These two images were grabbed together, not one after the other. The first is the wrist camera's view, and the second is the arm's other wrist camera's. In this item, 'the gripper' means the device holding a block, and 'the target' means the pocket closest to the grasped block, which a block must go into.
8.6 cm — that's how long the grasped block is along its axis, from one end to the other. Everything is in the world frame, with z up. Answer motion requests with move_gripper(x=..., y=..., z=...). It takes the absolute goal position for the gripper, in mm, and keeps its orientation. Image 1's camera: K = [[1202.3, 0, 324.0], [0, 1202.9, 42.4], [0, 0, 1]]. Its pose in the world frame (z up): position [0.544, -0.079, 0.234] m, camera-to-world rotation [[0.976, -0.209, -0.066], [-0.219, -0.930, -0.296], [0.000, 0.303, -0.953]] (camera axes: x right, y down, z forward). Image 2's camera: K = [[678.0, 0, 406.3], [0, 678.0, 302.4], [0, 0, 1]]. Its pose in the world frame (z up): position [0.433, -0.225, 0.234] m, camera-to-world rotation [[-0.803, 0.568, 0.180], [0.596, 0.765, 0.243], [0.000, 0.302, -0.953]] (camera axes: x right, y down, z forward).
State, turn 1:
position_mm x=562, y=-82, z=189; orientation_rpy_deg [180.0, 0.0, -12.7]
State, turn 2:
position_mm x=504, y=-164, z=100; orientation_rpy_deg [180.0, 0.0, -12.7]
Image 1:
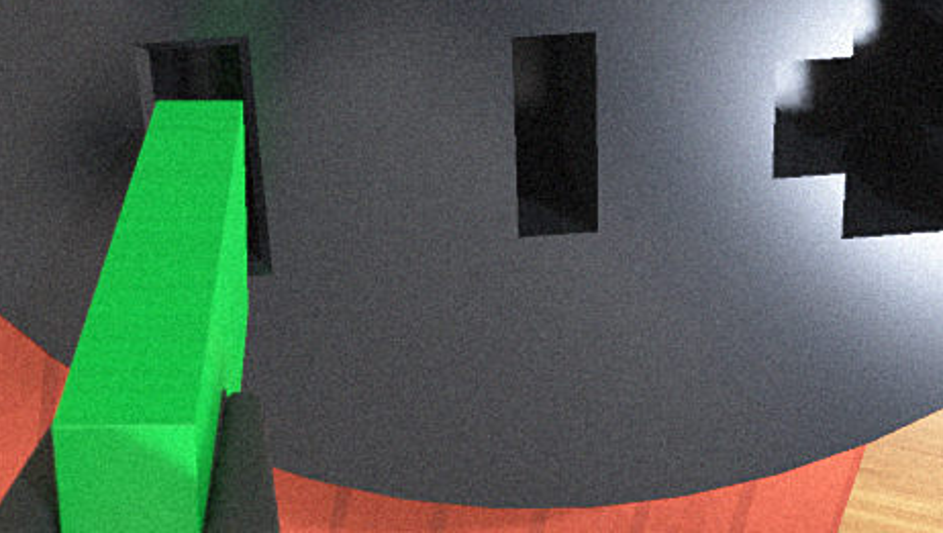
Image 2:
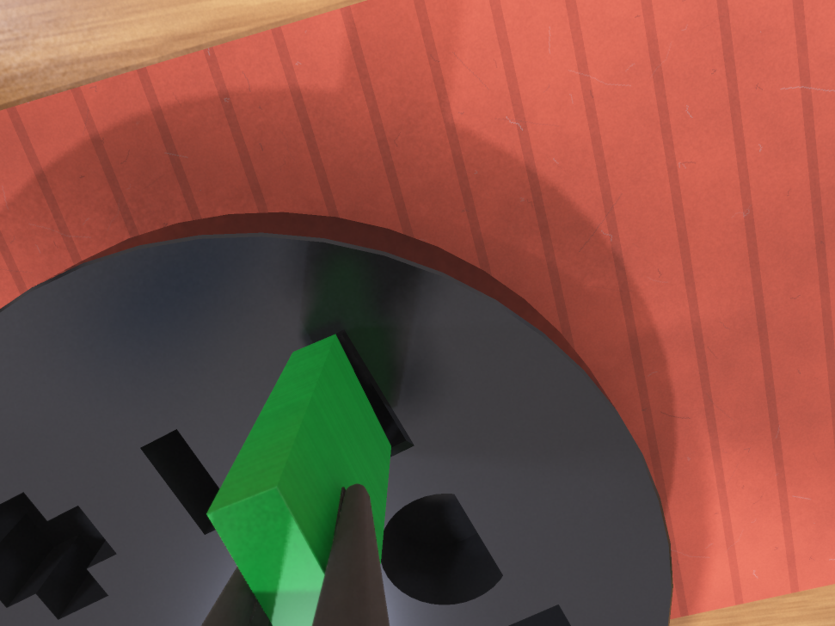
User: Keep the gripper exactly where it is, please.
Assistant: move_gripper(x=504, y=-164, z=100)

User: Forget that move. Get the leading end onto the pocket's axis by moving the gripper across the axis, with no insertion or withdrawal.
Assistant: move_gripper(x=505, y=-159, z=100)

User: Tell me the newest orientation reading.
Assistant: [180.0, 0.0, -12.7]
